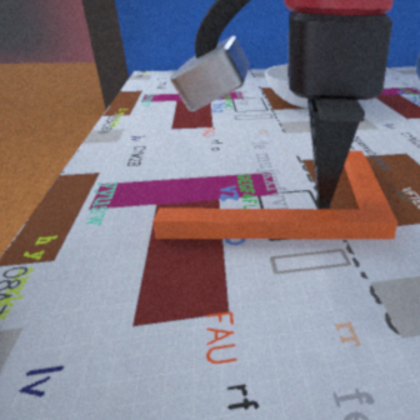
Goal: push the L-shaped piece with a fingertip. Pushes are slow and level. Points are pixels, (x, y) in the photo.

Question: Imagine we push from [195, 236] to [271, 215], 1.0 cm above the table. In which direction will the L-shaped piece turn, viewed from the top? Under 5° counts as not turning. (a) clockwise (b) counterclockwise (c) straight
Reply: a
